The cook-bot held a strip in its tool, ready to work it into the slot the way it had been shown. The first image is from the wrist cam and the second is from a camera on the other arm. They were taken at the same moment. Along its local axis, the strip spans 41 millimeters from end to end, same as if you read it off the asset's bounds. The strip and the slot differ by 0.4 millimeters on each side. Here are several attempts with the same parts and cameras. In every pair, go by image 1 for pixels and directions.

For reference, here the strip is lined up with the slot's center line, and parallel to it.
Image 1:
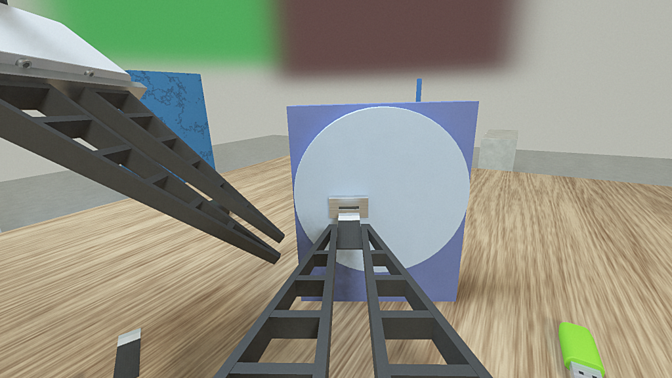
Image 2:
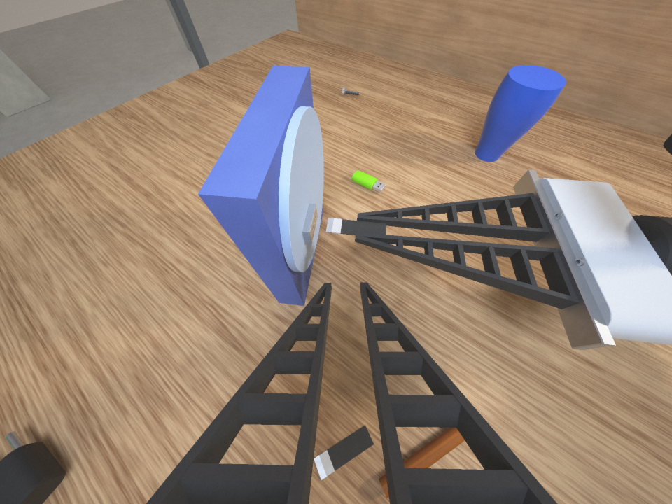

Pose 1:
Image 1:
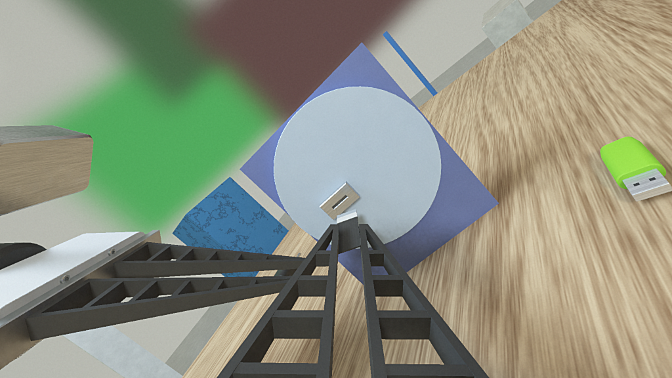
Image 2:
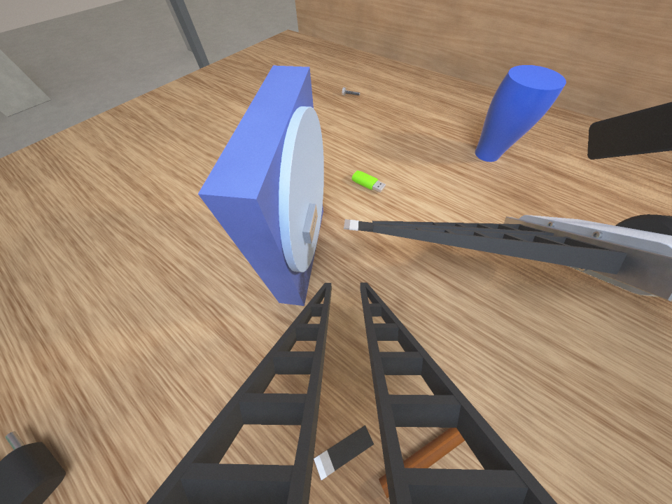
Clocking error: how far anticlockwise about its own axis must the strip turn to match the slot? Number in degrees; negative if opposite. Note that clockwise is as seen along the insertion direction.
22
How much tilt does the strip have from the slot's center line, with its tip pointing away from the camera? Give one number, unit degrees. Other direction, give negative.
-2
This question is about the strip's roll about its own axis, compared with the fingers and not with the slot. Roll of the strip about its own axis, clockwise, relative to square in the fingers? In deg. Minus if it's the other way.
-20
